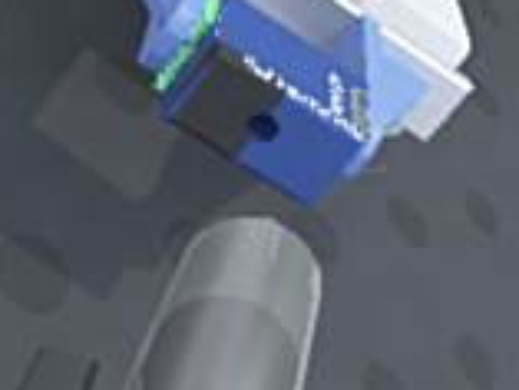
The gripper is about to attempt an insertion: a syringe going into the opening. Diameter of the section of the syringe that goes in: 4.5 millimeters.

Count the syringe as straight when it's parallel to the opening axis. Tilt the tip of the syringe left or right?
Left

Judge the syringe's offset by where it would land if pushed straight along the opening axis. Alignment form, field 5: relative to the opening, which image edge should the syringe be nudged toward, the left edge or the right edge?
Left edge

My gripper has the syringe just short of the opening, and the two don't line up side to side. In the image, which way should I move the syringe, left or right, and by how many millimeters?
Left, 2.7 mm

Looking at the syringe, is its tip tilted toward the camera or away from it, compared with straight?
away

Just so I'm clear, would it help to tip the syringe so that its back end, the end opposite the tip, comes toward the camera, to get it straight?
No

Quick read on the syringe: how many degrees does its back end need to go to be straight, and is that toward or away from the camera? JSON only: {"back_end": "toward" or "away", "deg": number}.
{"back_end": "away", "deg": 4}

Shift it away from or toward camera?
Toward

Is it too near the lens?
No

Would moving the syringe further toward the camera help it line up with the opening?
Yes
